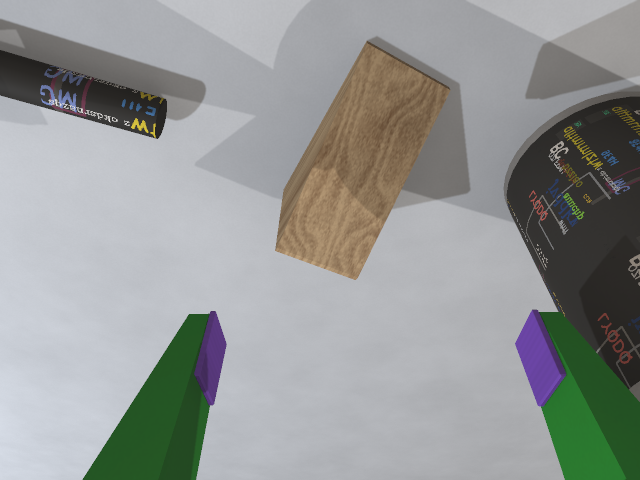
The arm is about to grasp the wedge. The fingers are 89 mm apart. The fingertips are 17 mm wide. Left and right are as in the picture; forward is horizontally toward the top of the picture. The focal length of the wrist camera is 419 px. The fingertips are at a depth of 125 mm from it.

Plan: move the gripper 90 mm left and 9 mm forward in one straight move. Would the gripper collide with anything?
No

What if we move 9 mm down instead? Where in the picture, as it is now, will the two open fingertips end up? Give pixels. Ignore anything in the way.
(227, 305) and (513, 303)

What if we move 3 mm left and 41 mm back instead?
(232, 392) and (477, 393)

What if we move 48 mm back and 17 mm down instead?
(248, 361) and (468, 361)

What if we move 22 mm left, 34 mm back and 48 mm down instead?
(205, 279) and (409, 277)
